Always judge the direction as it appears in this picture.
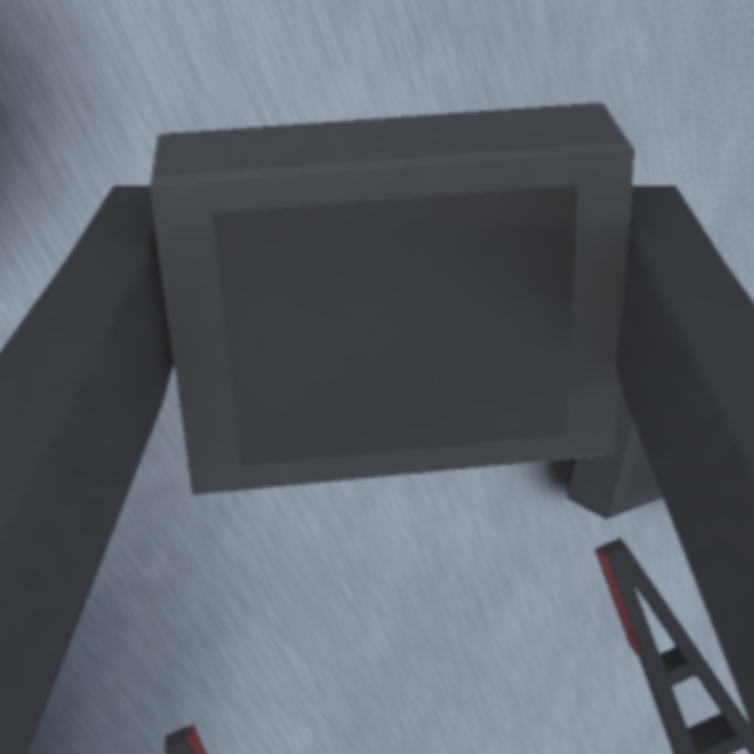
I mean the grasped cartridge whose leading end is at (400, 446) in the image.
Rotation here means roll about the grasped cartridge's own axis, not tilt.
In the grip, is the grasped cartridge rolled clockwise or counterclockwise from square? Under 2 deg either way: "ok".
Counterclockwise

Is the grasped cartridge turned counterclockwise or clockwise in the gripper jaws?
Counterclockwise
